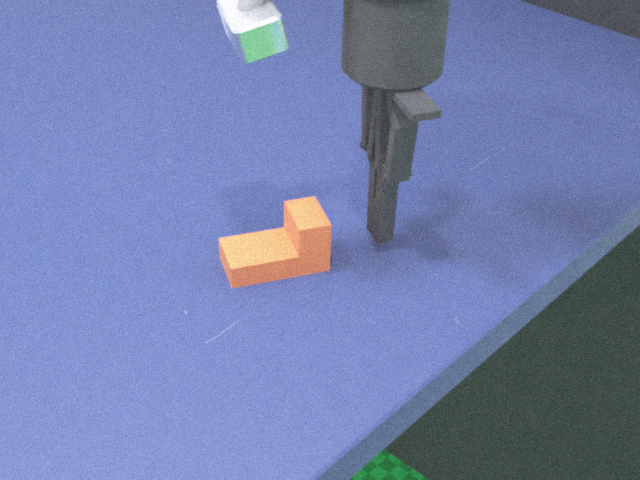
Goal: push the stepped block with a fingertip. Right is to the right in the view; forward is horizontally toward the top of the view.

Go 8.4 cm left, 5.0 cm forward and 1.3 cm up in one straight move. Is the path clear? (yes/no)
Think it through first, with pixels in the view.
Path of the gripper's tip: (379, 234) to (267, 179)
Height above the table: 1.0 cm to 2.4 cm
Nothing is in the way.
Answer: yes
